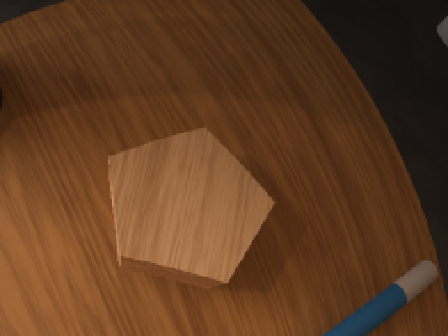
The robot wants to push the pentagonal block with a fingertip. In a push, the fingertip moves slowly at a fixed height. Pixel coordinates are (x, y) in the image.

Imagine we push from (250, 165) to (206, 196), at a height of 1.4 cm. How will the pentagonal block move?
It slides along with almost no turn.
